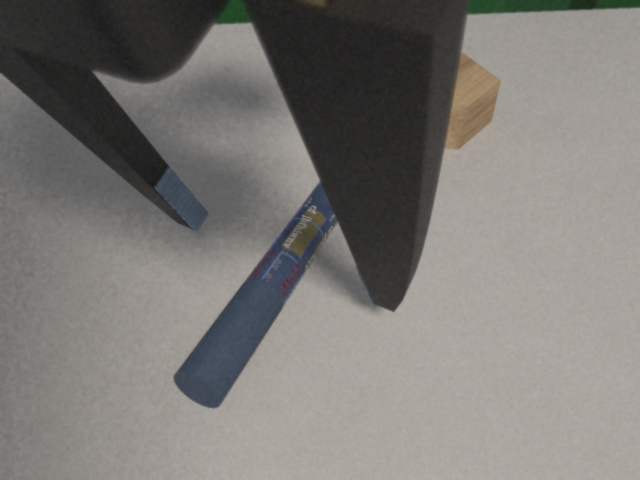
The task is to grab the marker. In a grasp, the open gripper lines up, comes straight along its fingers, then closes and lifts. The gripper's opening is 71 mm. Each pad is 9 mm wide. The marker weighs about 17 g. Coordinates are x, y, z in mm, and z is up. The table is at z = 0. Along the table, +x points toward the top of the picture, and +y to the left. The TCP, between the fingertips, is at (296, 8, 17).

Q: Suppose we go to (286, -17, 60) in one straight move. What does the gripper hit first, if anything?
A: Nothing
